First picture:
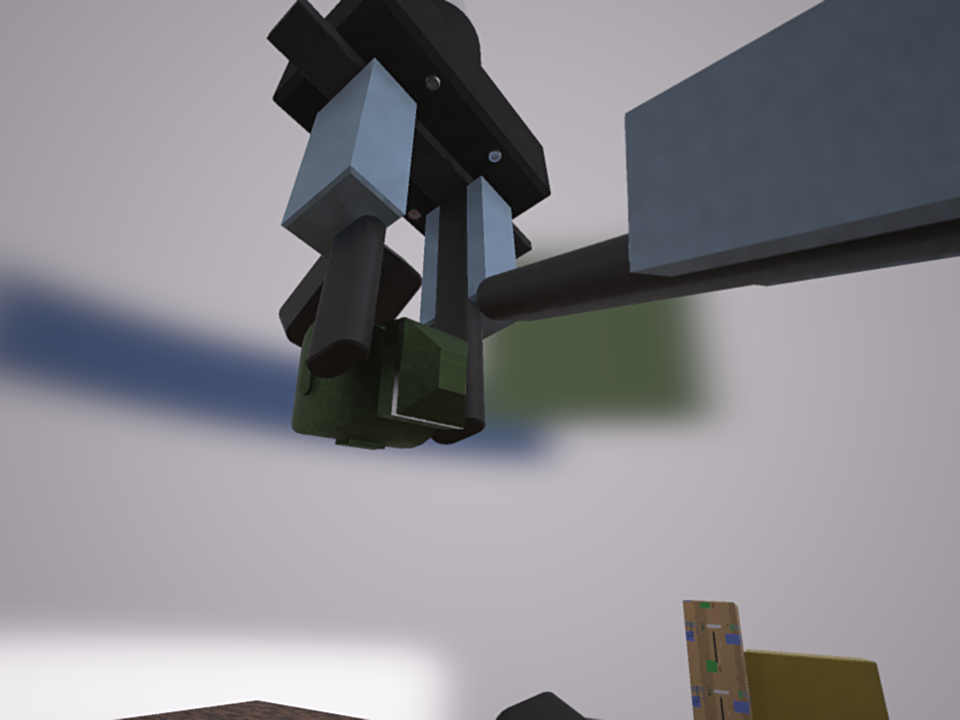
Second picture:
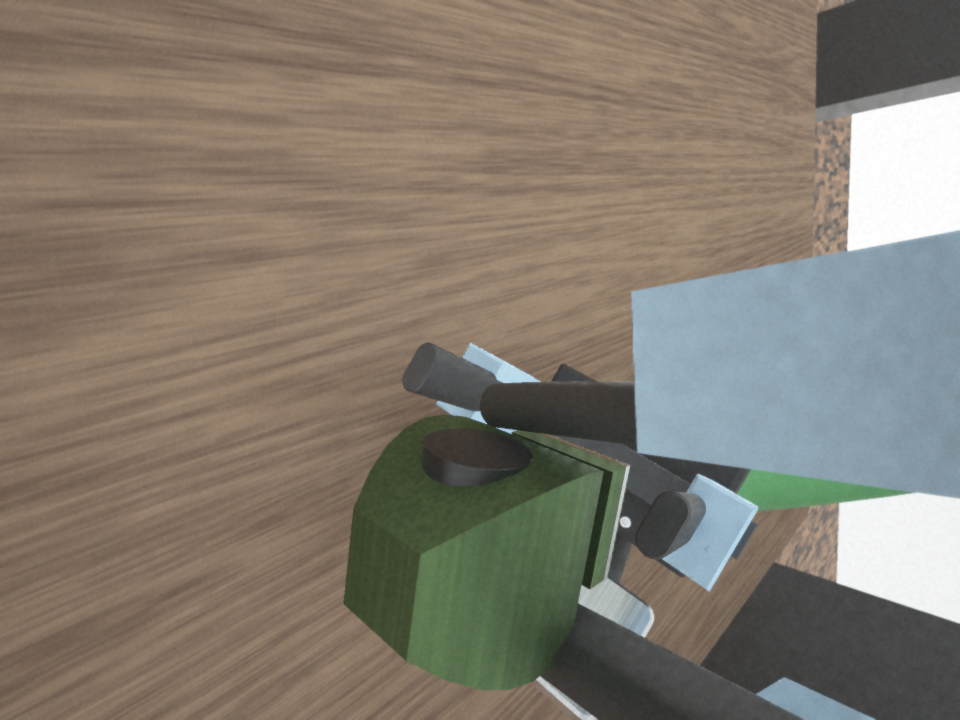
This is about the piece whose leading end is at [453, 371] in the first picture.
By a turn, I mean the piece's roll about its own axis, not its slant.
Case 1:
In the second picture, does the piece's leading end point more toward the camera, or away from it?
Away
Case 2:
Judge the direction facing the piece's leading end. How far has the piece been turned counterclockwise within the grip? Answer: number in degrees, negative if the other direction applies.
+15
